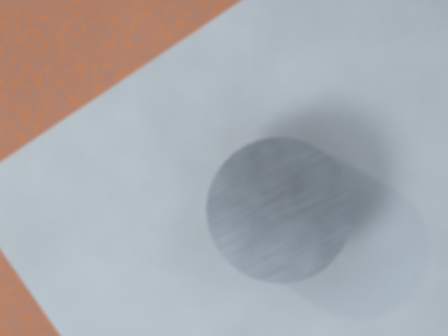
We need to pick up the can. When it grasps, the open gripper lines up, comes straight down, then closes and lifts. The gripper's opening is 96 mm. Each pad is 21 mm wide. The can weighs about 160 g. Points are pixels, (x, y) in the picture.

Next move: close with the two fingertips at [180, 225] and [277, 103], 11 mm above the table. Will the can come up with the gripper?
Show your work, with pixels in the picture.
Way in: clear.
The fingers overlap it by 24 mm from their tips.
They meet a corner or a slope.
That's too steep for friction to hold.
Answer: No
